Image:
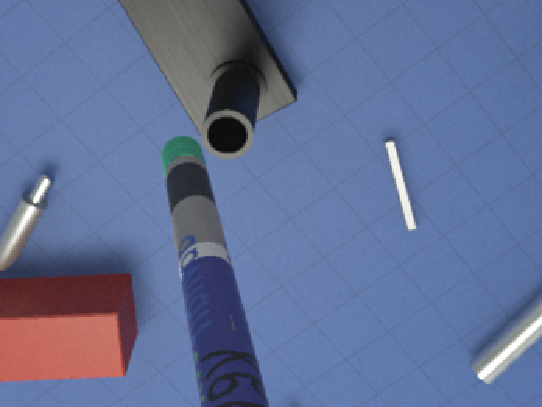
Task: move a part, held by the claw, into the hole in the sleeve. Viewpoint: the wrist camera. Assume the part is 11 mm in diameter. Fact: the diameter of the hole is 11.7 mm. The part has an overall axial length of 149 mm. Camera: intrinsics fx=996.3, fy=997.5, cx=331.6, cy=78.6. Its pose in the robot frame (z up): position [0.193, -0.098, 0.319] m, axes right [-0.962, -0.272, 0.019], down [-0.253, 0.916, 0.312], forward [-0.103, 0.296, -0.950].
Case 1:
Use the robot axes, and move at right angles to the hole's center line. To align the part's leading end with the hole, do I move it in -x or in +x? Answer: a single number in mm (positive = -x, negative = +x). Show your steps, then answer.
Move right ≈ 10.8 mm, along [-1.00, 0.01, 0.00]
Move away from the camera ≈ -1.7 mm, along [0.01, 1.00, 0.00]
x: 10.8 × -1.0 + -1.7 × 0.01 = -10.8 mm
=> 10.8
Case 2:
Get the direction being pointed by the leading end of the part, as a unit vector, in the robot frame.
[0.19, 0.05, -0.98]
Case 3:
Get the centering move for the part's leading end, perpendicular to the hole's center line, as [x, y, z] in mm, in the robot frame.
[-10.9, -1.6, 0.0]
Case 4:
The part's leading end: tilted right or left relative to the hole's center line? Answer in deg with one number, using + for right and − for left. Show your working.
Leading end at x=181, y=153
50 mm back along its center line: x=199, y=238
If it were straight, that would be at x=153, y=239
The difference has a component of 43.7 px right
At about 4.51 px/mm, that's 43.7 / 4.51 = 9.7 mm
Its tail end leans asin(9.7 / 50) = 11° that way, so its leading end points left
=> -11
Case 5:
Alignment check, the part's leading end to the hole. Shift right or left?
right
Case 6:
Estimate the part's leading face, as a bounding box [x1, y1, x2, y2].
[165, 137, 198, 168]
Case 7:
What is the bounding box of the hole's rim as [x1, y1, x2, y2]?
[207, 116, 247, 153]
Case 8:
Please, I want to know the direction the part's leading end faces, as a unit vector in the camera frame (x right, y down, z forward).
[-0.22, -0.31, 0.93]
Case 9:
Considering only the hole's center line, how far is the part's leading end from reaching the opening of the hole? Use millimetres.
16.8 mm
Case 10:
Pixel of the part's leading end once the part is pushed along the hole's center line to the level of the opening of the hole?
x=189, y=130
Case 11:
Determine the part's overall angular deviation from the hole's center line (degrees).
12 deg
